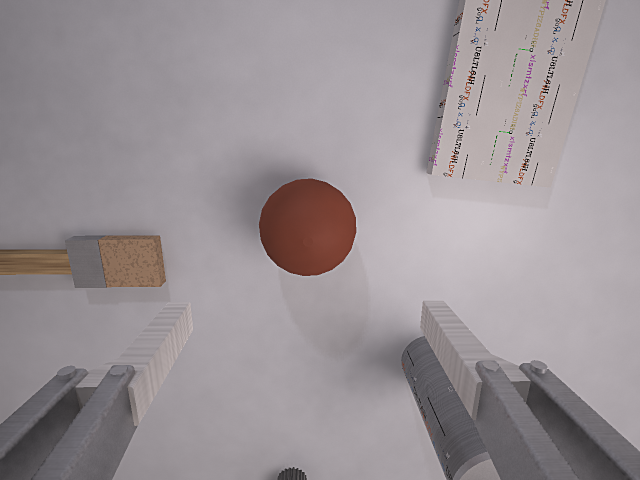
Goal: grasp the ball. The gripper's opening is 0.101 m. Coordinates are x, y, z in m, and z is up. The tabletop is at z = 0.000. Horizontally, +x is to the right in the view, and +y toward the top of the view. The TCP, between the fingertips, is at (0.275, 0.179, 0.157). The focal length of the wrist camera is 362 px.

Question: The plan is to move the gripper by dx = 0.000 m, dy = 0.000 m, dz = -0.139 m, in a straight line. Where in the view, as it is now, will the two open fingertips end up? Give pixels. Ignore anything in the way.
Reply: (244, 230) and (370, 230)

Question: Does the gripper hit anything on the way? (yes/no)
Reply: no
